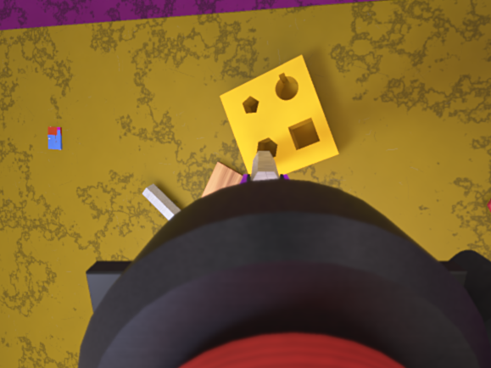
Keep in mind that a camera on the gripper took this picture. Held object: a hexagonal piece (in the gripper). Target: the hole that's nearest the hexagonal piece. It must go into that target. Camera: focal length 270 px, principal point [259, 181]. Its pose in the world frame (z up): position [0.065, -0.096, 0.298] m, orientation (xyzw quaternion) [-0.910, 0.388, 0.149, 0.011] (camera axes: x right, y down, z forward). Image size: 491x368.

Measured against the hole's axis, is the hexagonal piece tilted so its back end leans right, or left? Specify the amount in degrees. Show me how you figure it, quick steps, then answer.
Tip at [263, 160]
50 mm back along its center line: [264, 171]
If it were straight, that would be at [247, 161]
The difference has a component of 16.6 px right
At about 1.2 px/mm, that's 16.6 / 1.2 = 13.8 mm
Its back end leans asin(13.8 / 50) = 16° that way, so its tip points left
=> right, 16 degrees
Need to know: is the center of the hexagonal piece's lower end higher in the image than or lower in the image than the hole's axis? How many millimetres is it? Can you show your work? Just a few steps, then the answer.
Tip at [263, 160], hole at [266, 149]
Gap along the axis ≈ 7.3 mm
Pushed straight in, it lands at [265, 159]
Its miss has a component of 10.8 px toward the bottom of the picture
Scale that way ≈ 1.01 px/mm
Offset = 10.8 / 1.01 = 10.7 mm
=> lower, 10.7 mm
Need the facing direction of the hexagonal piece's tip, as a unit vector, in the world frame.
[-0.07, 0.31, -0.95]
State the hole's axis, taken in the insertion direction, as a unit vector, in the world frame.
[0.00, 0.00, -1.00]
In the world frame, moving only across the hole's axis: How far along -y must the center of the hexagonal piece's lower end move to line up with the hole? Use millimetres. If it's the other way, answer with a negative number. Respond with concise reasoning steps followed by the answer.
Move right ≈ 1.3 mm, along [0.68, -0.73, 0.00]
Move toward the bottom of the picture ≈ -10.8 mm, along [-0.73, -0.68, 0.00]
y: 1.3 × -0.73 + -10.8 × -0.68 = 6.4 mm
=> -6.4
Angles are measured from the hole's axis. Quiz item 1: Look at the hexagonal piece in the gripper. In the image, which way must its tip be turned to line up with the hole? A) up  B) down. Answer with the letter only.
B
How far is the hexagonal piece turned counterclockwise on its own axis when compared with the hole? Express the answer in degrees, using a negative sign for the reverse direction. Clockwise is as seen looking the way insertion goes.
-23
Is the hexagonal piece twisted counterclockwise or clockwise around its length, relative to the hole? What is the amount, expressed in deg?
clockwise, 23 degrees
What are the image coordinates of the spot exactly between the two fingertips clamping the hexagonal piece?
[265, 180]
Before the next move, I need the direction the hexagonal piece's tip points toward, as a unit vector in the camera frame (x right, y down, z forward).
[0.00, -0.26, 0.97]
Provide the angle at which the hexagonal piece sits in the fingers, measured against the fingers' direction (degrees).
0 degrees
